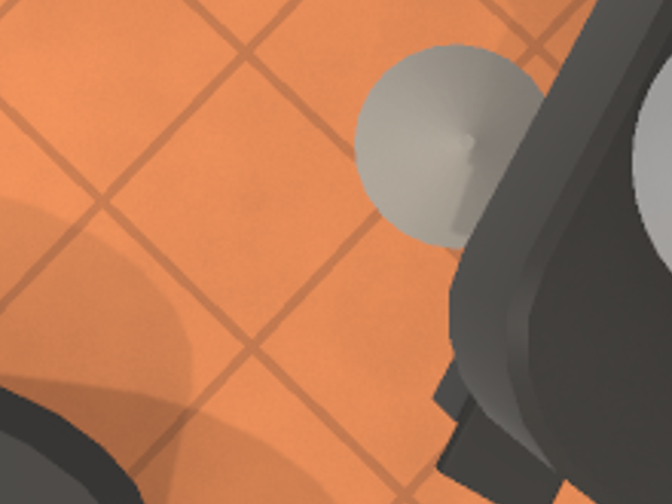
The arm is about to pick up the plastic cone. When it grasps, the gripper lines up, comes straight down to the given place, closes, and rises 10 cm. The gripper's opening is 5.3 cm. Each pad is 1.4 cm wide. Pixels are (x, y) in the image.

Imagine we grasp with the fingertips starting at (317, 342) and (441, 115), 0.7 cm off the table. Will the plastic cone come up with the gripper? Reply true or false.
false
